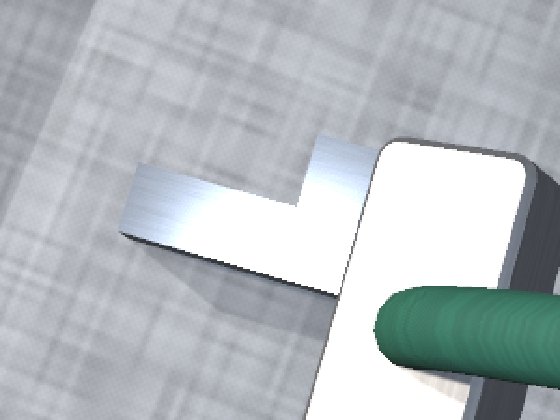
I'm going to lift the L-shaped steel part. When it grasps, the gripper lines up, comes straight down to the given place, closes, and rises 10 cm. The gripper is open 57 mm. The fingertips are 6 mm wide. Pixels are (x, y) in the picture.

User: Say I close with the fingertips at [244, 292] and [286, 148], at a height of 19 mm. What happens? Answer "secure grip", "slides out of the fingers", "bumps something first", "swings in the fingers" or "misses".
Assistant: secure grip
